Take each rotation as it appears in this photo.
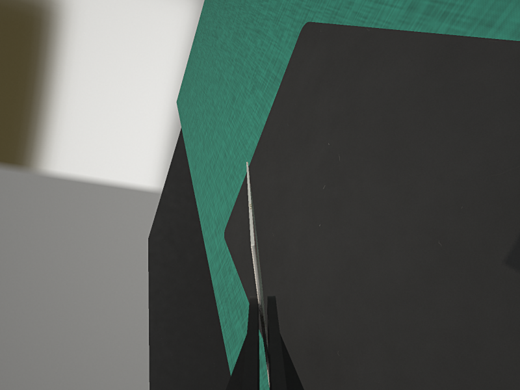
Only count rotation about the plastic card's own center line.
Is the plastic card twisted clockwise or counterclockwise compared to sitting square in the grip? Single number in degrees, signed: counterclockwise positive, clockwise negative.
5
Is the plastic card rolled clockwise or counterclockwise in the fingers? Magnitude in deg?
counterclockwise, 5 degrees
